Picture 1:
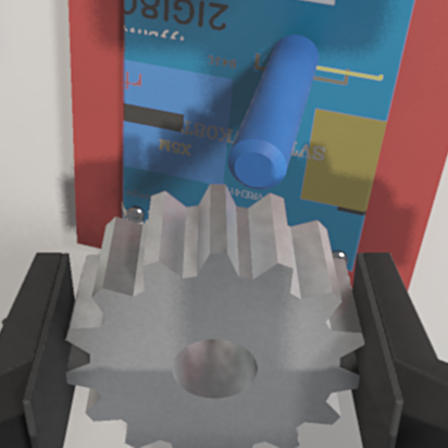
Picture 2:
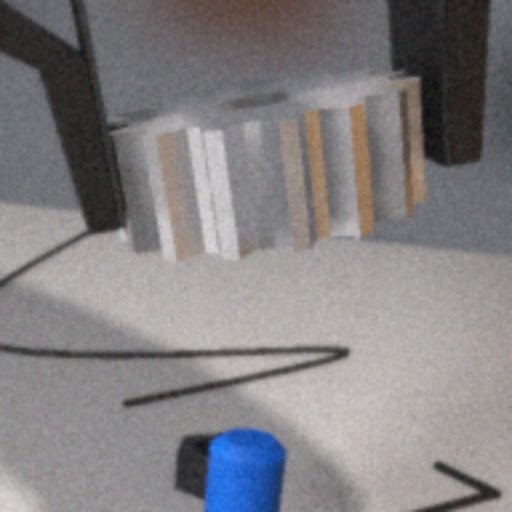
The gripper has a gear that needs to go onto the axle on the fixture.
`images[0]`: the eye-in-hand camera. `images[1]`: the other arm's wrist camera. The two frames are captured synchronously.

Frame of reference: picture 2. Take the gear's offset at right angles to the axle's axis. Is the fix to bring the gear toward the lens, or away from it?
Toward the lens, 3 mm.
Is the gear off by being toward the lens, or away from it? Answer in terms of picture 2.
Away from the lens, 3 mm.
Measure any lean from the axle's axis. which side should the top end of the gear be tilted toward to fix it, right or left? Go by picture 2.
right
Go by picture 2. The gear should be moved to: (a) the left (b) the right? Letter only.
b
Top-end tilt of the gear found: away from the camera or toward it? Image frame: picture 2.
The top end is tilted 3° toward the camera.
